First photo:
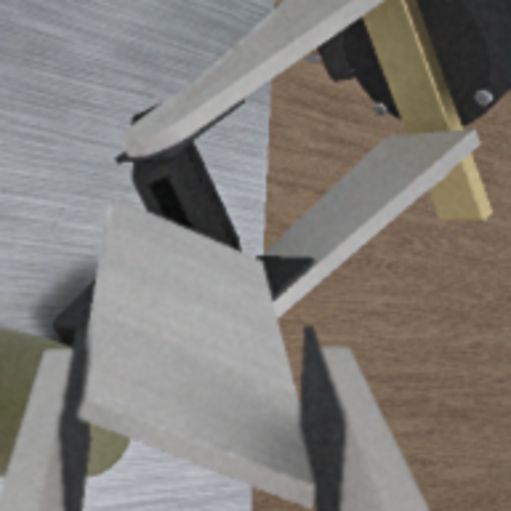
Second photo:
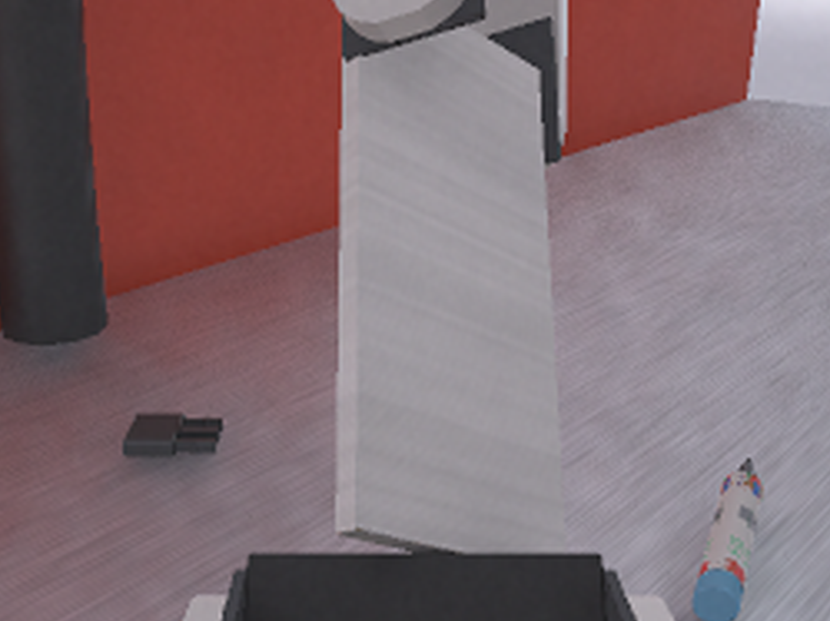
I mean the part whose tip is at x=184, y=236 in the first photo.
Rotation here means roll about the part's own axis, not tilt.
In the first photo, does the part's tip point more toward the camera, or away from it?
away

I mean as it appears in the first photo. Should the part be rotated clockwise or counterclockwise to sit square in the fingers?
counterclockwise

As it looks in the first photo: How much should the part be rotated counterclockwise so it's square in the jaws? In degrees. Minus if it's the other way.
25

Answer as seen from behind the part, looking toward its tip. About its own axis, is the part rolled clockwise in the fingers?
yes
